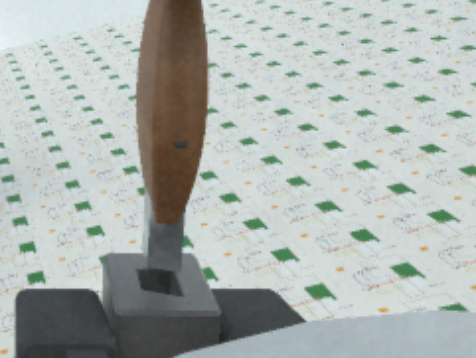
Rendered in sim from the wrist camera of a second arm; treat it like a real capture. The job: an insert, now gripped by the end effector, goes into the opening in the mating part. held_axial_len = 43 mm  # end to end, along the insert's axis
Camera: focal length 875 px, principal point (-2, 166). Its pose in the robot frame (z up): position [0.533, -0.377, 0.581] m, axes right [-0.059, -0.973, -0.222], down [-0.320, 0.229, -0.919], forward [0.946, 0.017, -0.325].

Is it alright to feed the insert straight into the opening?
Yes. It's lined up and straight, so guide it straight in.
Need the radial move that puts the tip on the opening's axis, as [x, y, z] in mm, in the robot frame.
[0.0, 0.0, 0.0]
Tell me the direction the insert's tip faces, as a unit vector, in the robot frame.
[0.00, 0.22, -0.98]
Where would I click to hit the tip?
(159, 259)
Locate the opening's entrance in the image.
(158, 279)
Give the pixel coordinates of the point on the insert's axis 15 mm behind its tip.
(168, 114)
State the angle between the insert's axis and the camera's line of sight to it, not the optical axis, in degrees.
66 degrees
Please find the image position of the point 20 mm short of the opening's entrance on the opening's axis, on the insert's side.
(170, 86)
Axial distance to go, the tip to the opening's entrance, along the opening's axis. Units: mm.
2.3 mm
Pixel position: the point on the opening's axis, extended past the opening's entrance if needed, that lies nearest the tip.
(159, 259)
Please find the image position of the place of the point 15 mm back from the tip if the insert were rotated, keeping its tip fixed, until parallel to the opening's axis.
(168, 114)
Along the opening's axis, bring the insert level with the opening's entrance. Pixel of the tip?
(158, 279)
